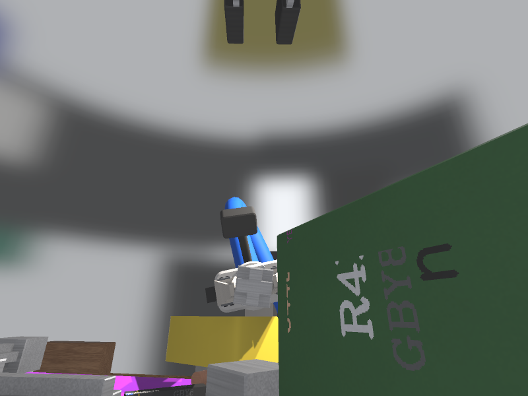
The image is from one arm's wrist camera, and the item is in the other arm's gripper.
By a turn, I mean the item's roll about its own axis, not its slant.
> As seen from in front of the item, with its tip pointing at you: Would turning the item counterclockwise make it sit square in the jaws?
yes
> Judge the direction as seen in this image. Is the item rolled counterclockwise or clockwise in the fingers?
clockwise
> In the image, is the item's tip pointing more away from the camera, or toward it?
toward
